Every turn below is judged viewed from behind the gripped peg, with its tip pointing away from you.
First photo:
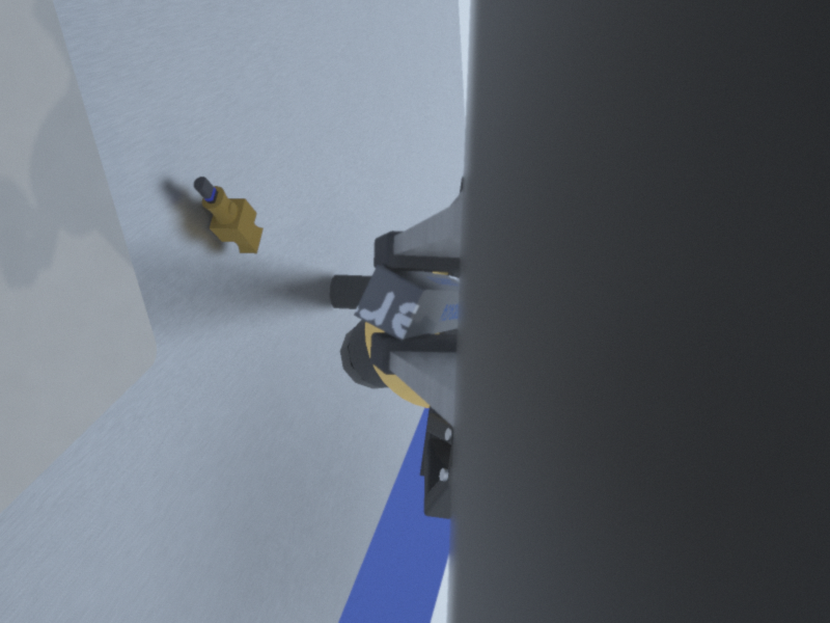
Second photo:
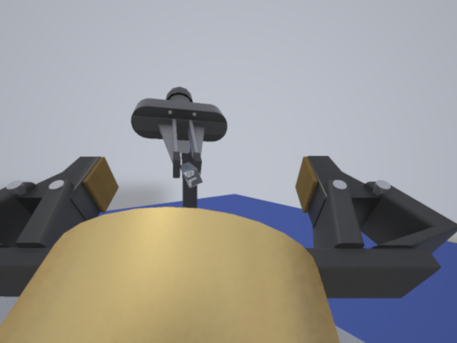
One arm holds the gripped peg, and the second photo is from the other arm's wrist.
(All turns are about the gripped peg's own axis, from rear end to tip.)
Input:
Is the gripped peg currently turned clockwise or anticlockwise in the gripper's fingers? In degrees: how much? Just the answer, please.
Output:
clockwise, 24.3 degrees

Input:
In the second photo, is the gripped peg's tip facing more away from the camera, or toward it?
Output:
toward

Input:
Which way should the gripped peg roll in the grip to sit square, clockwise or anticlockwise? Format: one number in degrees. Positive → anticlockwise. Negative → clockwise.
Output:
24.3
